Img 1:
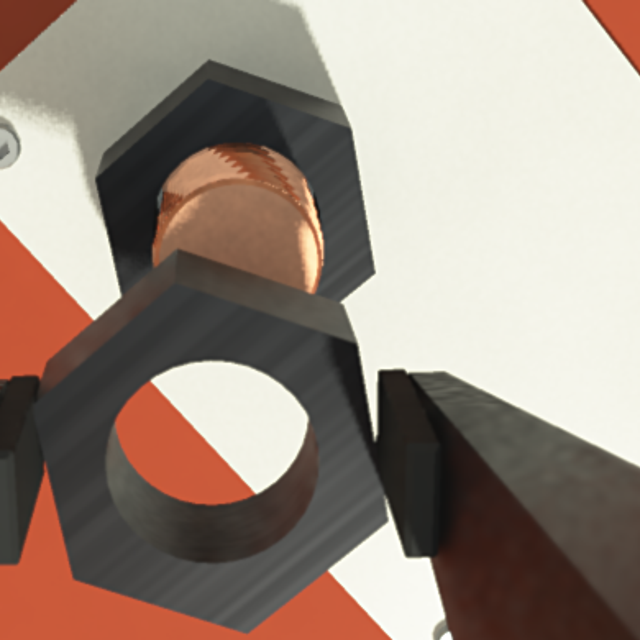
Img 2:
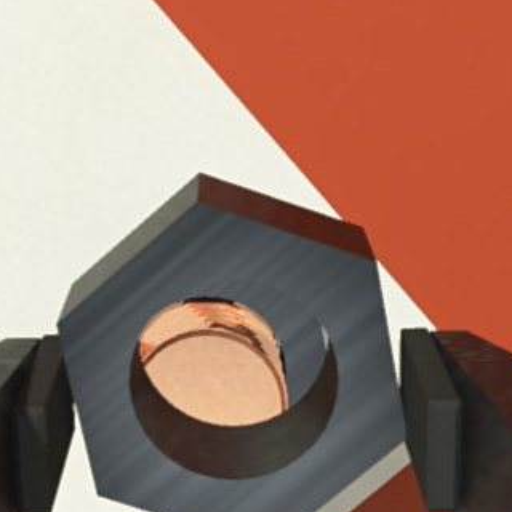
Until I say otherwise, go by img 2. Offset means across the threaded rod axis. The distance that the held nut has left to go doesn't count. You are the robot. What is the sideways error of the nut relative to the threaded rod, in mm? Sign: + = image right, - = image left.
+2.4 mm
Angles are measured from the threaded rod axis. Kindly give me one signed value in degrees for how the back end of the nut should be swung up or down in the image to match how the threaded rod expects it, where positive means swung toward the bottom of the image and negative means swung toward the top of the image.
-3°
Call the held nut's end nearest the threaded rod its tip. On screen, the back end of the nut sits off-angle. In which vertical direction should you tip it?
Up
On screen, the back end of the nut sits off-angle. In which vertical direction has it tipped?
Down
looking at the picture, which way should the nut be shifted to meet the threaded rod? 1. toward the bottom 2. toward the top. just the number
1
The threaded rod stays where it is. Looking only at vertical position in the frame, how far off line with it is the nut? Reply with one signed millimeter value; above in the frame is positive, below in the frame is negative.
+10.0 mm
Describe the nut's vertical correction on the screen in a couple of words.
Move it down
